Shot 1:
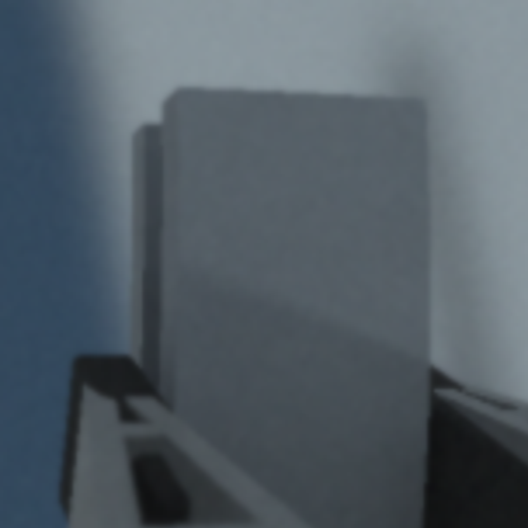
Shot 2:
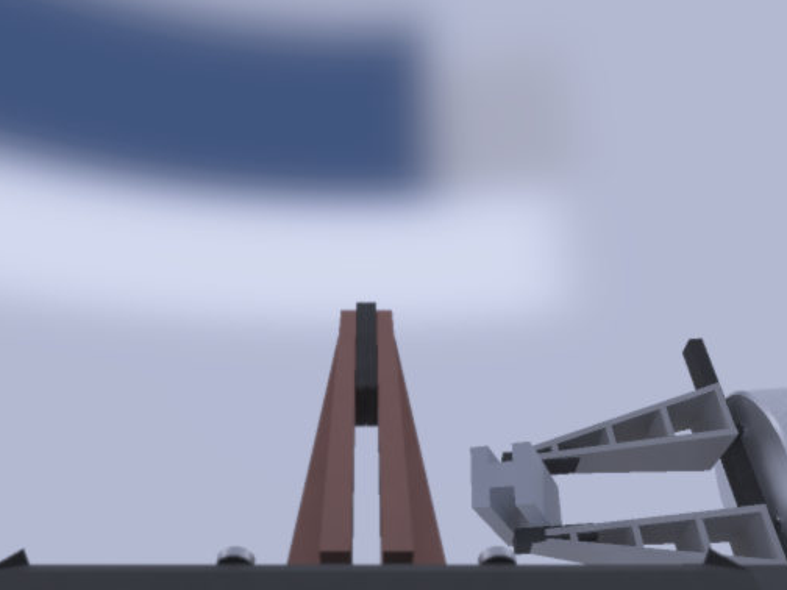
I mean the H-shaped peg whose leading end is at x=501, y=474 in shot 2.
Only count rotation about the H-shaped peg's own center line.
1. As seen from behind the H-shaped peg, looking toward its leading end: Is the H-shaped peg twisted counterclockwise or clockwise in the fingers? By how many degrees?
Counterclockwise, 6°
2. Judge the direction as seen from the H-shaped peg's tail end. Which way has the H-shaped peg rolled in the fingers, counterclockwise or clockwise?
Counterclockwise
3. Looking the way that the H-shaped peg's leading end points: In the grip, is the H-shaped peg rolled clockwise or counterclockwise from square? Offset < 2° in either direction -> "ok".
Counterclockwise
